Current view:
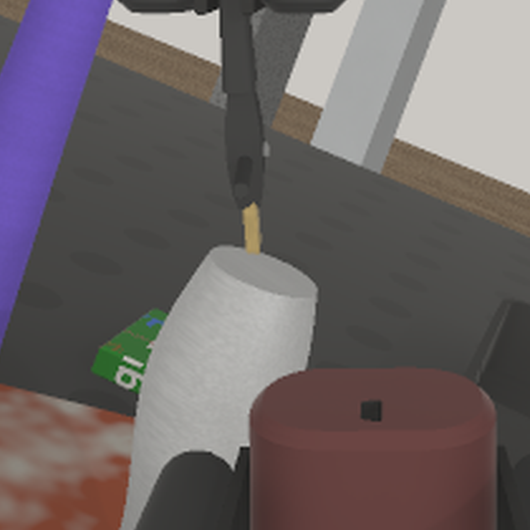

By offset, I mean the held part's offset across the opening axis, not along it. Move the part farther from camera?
No

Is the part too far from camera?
Yes

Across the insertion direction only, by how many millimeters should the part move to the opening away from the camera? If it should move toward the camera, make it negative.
-8 mm

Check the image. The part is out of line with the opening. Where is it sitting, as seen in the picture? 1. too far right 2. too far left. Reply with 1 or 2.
2

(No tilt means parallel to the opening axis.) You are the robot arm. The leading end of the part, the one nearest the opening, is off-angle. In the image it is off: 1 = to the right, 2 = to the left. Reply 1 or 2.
1

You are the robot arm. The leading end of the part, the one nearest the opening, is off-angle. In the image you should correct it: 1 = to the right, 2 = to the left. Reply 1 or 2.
2

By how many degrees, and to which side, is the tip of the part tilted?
3.6° to the right

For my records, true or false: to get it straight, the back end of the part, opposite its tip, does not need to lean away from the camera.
False

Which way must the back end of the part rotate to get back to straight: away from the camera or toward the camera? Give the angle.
Away from the camera, 4.8°

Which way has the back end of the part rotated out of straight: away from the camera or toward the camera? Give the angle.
Toward the camera, 4.8°
